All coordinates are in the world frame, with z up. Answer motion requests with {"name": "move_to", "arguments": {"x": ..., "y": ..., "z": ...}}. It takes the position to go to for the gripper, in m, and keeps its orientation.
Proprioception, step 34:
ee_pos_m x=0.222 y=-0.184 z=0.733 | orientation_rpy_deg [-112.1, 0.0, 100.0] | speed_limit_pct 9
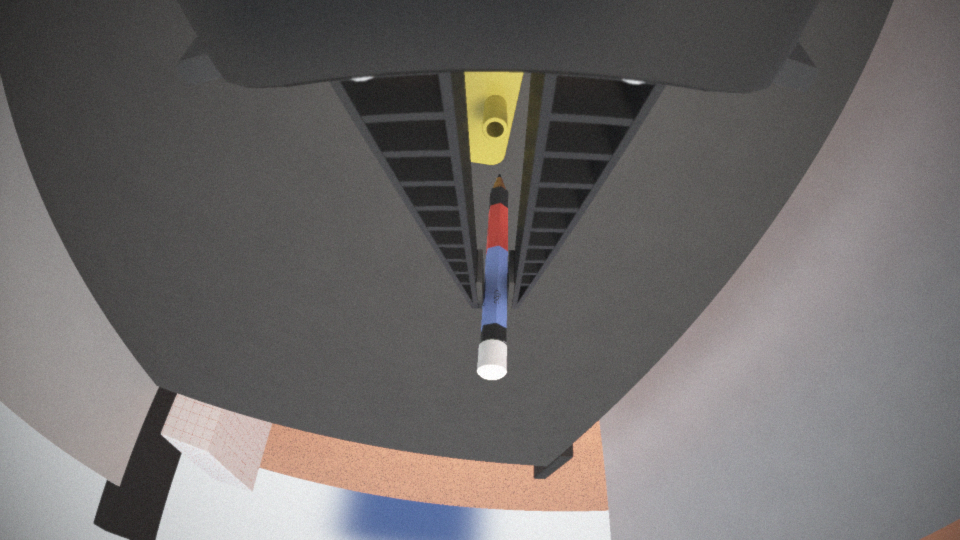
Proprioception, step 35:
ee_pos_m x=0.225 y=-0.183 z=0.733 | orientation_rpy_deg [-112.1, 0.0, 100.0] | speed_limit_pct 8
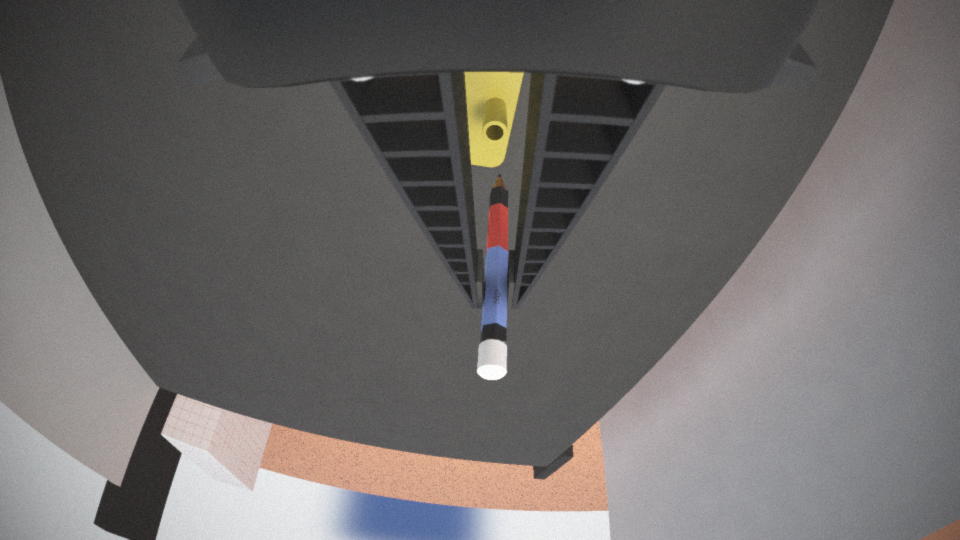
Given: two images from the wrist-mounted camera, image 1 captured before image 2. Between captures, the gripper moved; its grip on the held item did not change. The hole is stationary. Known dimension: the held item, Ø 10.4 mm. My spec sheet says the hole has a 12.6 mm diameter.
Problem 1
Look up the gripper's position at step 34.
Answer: x=0.222 y=-0.184 z=0.733

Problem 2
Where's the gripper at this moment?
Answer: x=0.225 y=-0.183 z=0.733

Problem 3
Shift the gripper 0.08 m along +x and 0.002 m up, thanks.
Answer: {"name": "move_to", "arguments": {"x": 0.305, "y": -0.183, "z": 0.735}}
